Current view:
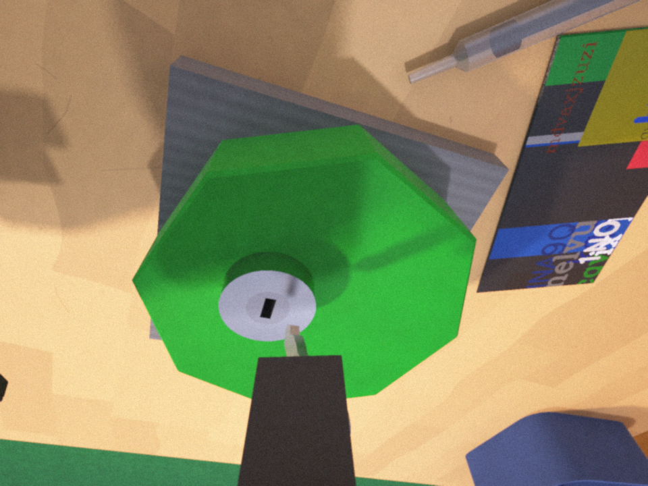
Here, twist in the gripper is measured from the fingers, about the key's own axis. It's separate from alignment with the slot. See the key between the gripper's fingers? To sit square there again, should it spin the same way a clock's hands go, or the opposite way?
It should spin the opposite way to a clock's hands, by 21°.
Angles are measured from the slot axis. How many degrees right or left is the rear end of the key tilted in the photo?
8° right.
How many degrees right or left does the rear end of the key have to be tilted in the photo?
8° left.
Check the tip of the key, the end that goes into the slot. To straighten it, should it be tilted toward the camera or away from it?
Toward the camera
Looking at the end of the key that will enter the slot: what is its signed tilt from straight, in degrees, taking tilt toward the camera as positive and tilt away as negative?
-11°
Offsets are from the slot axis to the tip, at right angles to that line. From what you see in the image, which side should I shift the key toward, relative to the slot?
The left
